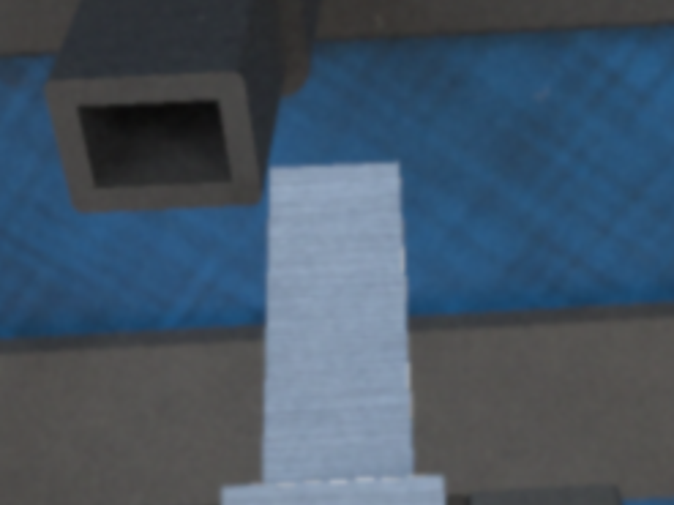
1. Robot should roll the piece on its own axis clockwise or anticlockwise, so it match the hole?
anticlockwise

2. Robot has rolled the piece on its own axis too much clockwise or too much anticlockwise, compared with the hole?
clockwise

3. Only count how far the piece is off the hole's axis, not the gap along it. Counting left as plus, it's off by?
-13.8 mm

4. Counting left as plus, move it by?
13.8 mm

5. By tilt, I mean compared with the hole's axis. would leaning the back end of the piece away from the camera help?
no

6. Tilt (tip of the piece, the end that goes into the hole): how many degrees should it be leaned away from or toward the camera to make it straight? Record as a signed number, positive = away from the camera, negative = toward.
8°

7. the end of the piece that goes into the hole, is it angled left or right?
left

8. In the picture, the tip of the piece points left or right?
left
